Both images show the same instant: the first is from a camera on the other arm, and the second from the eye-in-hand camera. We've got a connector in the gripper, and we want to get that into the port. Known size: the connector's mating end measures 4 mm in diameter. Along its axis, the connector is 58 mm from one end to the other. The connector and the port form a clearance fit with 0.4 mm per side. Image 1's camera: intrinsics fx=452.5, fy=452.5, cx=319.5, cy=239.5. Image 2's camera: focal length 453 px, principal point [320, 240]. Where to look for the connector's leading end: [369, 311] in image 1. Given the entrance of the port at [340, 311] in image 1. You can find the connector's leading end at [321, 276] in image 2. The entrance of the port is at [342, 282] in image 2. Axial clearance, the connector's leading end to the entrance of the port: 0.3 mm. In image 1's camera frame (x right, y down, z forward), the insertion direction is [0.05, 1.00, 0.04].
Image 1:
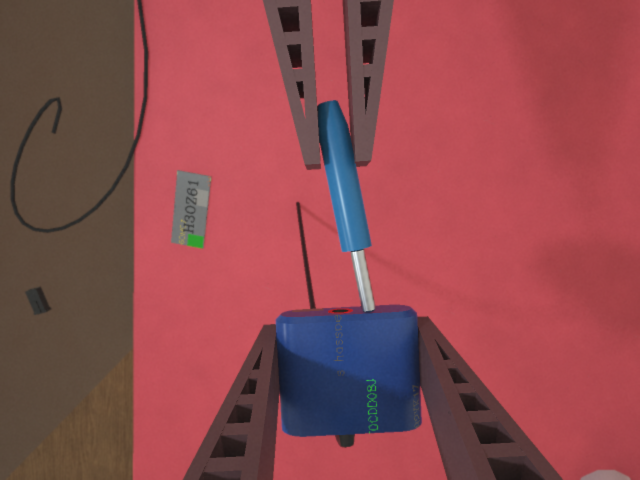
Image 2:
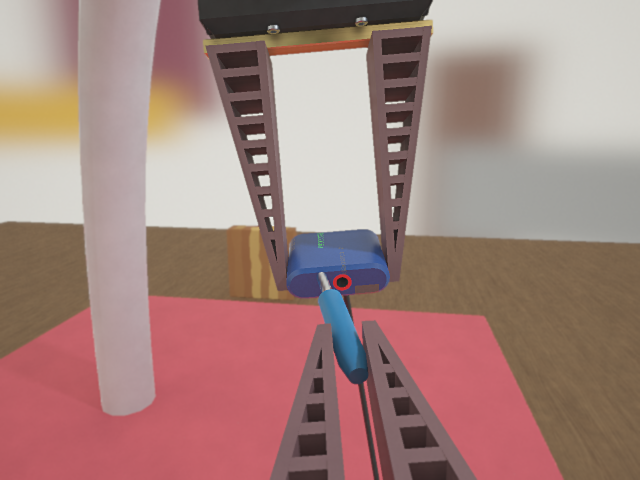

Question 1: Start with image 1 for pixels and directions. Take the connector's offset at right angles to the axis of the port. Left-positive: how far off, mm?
-8 mm

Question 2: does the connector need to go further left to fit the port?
yes

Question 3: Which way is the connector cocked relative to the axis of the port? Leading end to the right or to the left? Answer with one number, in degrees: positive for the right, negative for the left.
8.4

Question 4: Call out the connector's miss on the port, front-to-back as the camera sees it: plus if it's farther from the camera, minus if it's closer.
-3 mm

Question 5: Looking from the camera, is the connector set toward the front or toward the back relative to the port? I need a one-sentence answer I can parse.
It is set toward the front.

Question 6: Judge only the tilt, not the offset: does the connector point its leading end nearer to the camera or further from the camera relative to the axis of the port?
further

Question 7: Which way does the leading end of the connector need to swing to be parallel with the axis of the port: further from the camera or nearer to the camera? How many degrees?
2.4° nearer
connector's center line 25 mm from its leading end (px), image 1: [351, 223]
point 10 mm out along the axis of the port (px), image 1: [338, 276]
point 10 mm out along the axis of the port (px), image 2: [344, 296]
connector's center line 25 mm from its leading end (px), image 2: [334, 310]
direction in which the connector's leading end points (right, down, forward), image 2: [-0.17, -0.39, 0.90]
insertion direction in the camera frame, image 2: [-0.02, -0.44, 0.90]
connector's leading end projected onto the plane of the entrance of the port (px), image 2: [321, 275]
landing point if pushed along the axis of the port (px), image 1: [369, 312]

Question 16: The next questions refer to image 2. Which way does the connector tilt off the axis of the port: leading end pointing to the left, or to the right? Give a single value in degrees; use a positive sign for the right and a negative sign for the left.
-8.6

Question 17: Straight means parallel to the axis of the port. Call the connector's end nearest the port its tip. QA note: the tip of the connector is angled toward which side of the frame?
Left
